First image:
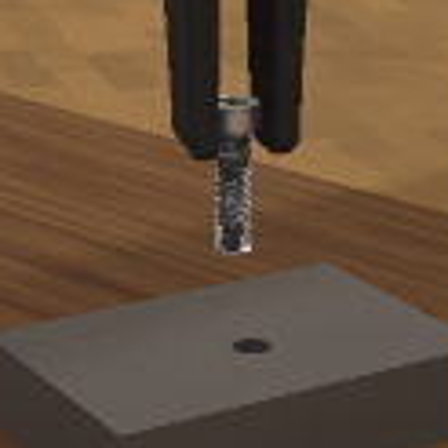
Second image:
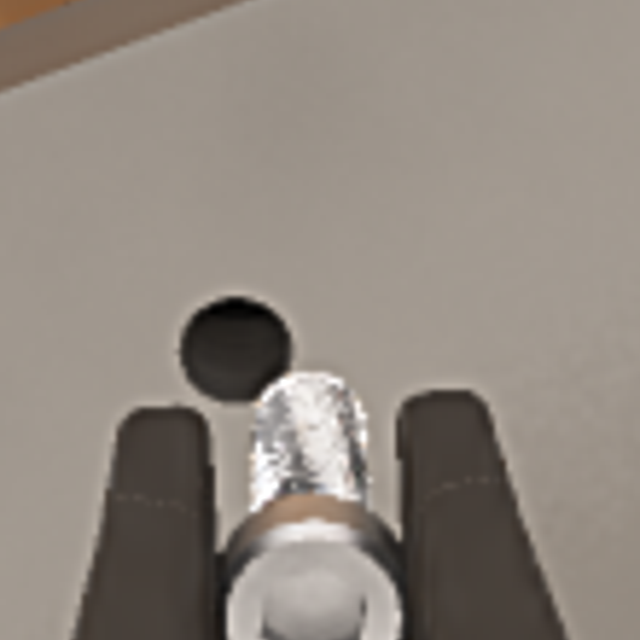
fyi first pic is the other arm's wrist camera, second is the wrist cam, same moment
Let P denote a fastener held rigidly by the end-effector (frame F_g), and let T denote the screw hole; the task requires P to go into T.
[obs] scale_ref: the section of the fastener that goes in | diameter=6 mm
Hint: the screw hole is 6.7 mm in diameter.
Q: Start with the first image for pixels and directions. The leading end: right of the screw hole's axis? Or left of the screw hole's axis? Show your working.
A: Leading end at (232, 248), screw hole at (251, 346)
Gap along the axis ≈ 18.6 mm
Pushed straight in, it lands at (231, 354)
Its miss has a component of 20.7 px left
Scale that way ≈ 5.99 px/mm
Offset = 20.7 / 5.99 = 3.5 mm
=> left
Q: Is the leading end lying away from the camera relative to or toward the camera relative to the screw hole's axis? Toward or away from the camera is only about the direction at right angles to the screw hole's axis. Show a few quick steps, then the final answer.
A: The first image: leading end at (232, 248), screw hole at (251, 346)
The second image: leading end at (309, 422), screw hole at (236, 351)
Let g be the gap along the axis, d the offset away from the first image's camera, and s the offset to the right in the first image
s ≈ -3.5 mm
In the first image it looks 15.8 mm out along the axis: 0.92 g + 0.38 d = 15.8
In the second image it looks 3.6 mm out along the axis: 0.35 g + 0.92 d - 0.16 s = 3.6
Solving: g = 18.8 mm, d = -3.8 mm
=> toward
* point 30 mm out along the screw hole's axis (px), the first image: (254, 175)
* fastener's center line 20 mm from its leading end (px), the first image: (233, 130)
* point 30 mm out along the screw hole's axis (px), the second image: (228, 558)
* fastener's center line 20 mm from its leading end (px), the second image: (312, 575)
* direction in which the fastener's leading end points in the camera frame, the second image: [0.00, -0.33, 0.94]
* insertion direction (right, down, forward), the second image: [0.00, -0.33, 0.94]
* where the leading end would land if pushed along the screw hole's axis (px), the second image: (307, 304)
